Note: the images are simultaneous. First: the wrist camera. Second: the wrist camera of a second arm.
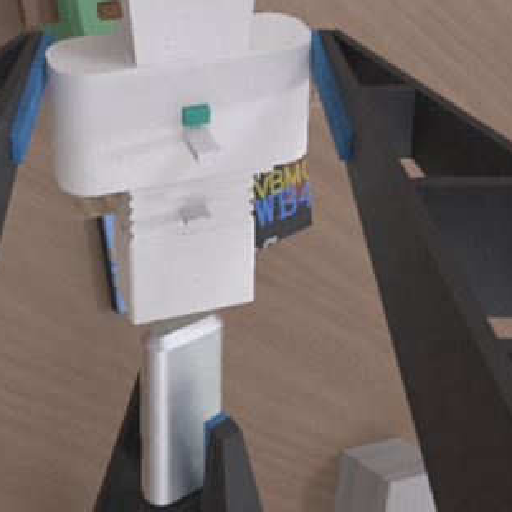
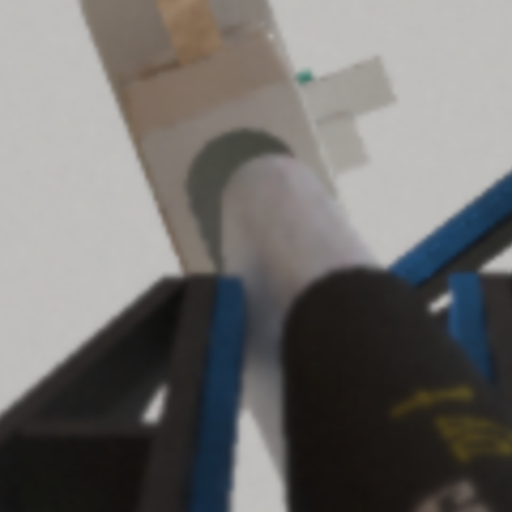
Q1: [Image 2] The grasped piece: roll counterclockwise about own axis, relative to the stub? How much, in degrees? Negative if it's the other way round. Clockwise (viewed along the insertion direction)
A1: -18
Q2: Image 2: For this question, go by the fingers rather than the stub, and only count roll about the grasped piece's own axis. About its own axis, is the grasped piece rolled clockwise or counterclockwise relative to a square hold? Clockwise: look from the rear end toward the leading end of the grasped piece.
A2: Counterclockwise
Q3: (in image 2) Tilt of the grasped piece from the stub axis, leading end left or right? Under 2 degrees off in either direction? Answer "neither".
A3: neither
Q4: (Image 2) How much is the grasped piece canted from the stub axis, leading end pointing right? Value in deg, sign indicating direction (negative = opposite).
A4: -1
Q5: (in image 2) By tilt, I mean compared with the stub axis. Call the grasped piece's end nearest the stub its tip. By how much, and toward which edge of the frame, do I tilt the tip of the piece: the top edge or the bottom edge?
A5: 2° toward the top edge
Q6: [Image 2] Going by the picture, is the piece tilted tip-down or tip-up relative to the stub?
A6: tip-down
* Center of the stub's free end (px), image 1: (182, 321)
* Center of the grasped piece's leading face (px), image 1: (183, 292)
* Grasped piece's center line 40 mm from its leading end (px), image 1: (180, 70)
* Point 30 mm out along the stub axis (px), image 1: (182, 159)
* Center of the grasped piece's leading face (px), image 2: (268, 248)
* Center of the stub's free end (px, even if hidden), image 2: (271, 269)
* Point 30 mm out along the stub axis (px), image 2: (221, 178)
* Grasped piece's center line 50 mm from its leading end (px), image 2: (207, 95)
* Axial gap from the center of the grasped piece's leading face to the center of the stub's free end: 5.8 mm
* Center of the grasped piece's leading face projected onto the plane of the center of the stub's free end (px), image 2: (279, 268)
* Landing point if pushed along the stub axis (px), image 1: (183, 322)
